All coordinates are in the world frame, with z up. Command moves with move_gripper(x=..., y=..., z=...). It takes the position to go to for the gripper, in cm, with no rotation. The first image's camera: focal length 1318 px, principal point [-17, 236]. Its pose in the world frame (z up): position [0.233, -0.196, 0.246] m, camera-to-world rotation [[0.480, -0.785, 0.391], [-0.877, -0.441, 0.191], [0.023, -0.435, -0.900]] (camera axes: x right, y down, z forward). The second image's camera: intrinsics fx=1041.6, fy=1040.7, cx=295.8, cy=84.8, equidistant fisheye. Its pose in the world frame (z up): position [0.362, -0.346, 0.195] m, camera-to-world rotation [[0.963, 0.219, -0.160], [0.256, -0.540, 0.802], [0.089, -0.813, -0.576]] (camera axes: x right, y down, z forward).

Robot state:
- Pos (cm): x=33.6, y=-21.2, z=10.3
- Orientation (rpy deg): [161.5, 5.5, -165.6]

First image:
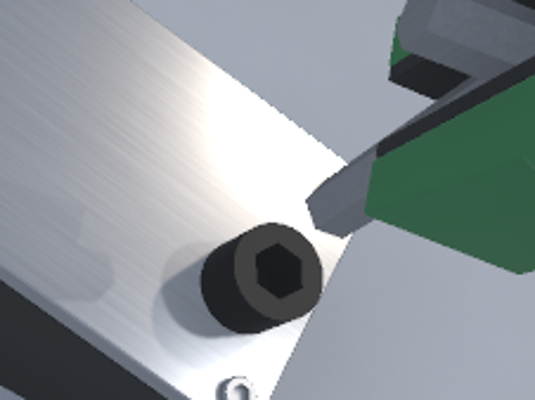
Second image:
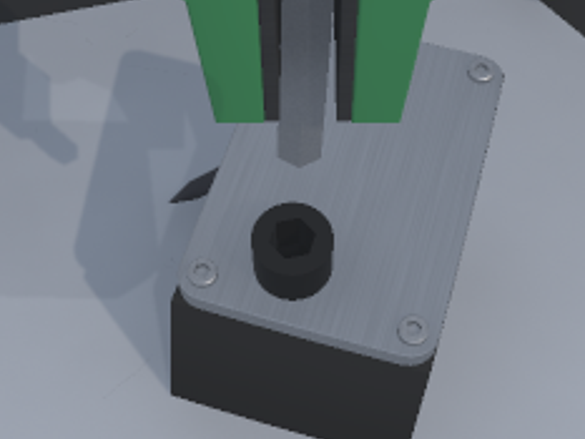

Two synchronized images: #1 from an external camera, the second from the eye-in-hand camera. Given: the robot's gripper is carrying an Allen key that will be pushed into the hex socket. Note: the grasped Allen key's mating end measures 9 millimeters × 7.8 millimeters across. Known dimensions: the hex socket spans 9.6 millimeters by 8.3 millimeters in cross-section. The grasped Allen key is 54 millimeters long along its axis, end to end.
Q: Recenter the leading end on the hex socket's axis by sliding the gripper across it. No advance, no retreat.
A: move_gripper(x=33.6, y=-21.7, z=10.1)
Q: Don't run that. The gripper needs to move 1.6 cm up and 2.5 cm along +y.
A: move_gripper(x=33.6, y=-18.7, z=11.9)
